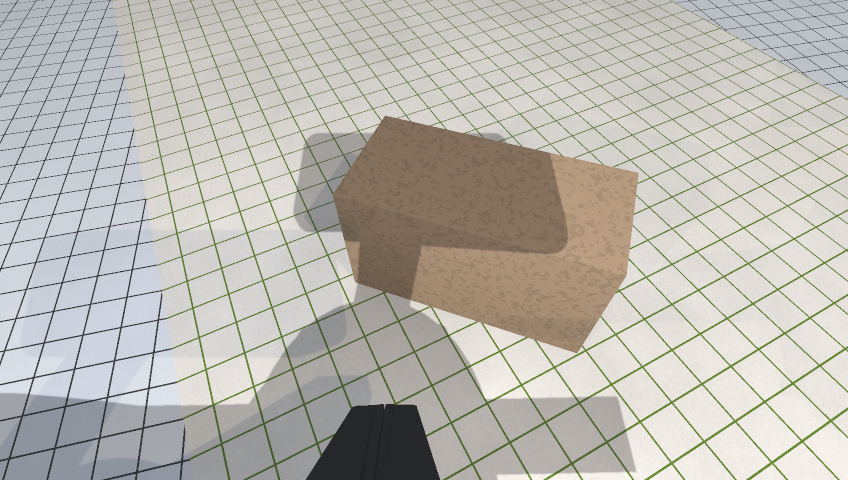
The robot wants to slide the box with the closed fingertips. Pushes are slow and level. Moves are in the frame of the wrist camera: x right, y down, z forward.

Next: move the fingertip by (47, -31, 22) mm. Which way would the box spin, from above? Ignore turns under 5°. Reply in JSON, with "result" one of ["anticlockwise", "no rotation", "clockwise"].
{"result": "anticlockwise"}

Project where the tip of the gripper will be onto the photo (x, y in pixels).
(571, 262)

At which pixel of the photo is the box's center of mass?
(480, 233)

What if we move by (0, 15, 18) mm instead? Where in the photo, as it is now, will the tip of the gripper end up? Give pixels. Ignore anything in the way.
(391, 445)

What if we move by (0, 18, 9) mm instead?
(388, 477)
